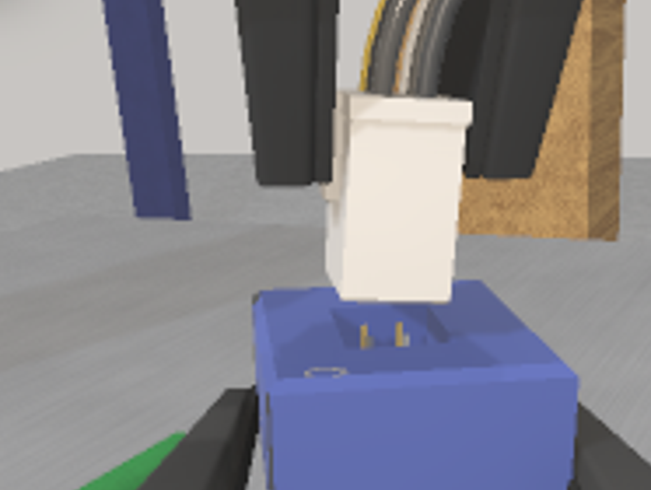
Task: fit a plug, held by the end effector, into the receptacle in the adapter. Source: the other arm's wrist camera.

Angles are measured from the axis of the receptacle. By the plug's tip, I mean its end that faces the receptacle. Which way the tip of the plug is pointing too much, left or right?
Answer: It points too much to the left.
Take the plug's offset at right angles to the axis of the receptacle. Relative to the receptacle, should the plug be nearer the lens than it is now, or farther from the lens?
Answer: Farther
